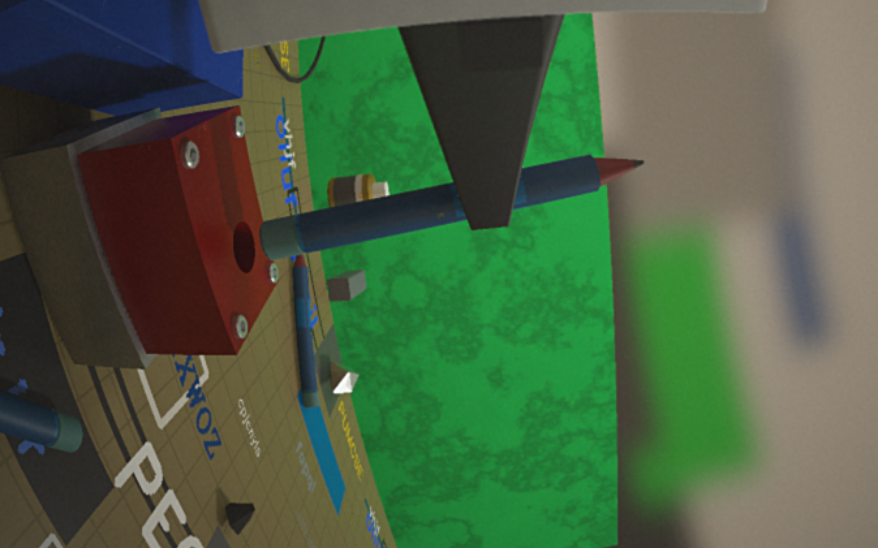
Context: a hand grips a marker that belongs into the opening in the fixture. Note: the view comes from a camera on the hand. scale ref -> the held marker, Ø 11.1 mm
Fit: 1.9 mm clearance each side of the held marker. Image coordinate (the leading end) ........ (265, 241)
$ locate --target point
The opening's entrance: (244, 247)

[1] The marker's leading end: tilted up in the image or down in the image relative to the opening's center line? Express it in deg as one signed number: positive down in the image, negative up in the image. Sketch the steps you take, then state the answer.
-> Leading end at (265, 241)
50 mm back along its center line: (436, 206)
If it were straight, that would be at (439, 225)
The difference has a component of 20.1 px up in the image
At about 3.69 px/mm, that's 20.1 / 3.69 = 5.4 mm
Its tail end leans asin(5.4 / 50) = 6° that way, so its leading end points down in the image
Final answer: +6
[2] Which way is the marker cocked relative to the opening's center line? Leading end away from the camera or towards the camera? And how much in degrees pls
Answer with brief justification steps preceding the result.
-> If it were straight, the marker would be seen about 66° from end-on
It's seen about 72° from end-on
Its tail end leans 72 - 66 = 6° away from the camera, so its leading end points towards the camera
Final answer: Towards, 6°
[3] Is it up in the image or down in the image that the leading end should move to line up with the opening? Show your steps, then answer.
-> Leading end at (265, 241), opening at (244, 247)
Gap along the axis ≈ 7.5 mm
Pushed straight in, it lands at (242, 243)
Its miss has a component of 4.3 px up in the image
Scale that way ≈ 3.53 px/mm
Offset = 4.3 / 3.53 = 1.2 mm
Final answer: Down
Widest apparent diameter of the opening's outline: 52 px
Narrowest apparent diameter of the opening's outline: 22 px
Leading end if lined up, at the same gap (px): (267, 245)
